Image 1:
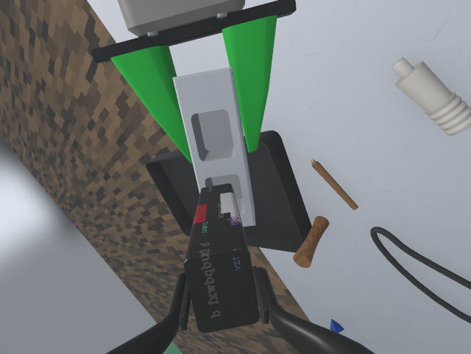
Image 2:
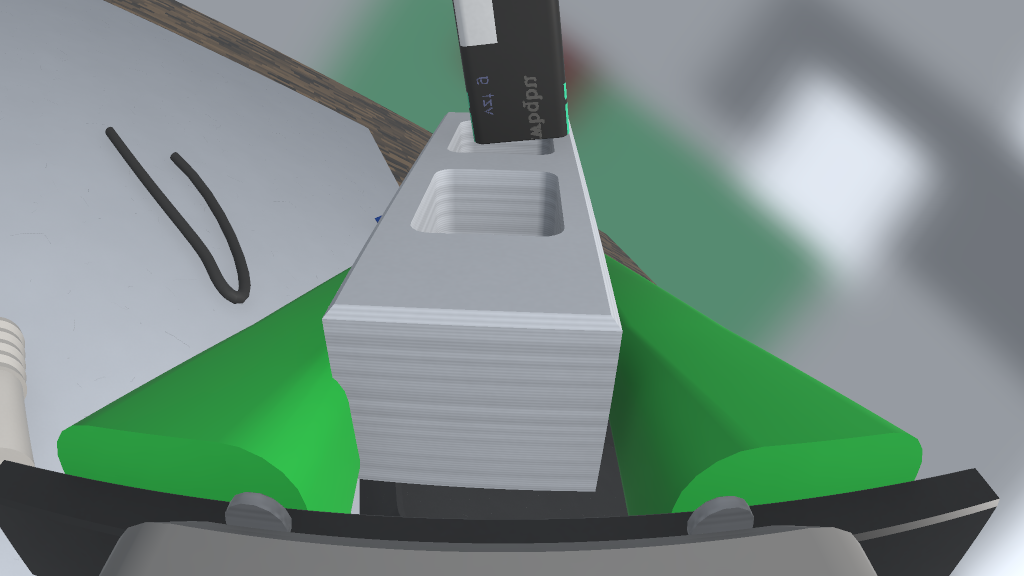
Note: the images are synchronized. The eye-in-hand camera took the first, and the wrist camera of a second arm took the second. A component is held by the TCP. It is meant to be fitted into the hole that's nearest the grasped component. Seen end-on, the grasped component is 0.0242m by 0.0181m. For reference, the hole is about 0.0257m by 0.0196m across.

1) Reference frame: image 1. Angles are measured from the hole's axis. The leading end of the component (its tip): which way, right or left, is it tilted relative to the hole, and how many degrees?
Left, 4.3°
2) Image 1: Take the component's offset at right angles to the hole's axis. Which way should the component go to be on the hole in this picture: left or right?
right
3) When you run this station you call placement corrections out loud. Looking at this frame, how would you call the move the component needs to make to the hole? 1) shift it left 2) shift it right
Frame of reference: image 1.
2
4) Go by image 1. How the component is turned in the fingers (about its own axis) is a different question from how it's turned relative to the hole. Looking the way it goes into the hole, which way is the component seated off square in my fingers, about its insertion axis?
Counterclockwise
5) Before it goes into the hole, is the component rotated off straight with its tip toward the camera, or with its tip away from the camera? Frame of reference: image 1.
It's rotated with its tip away from the camera.
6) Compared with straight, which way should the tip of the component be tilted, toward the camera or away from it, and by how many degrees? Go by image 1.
Toward the camera, 10.8°
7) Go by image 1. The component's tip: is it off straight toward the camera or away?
Away, by 10.8°.
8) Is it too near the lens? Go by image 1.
No
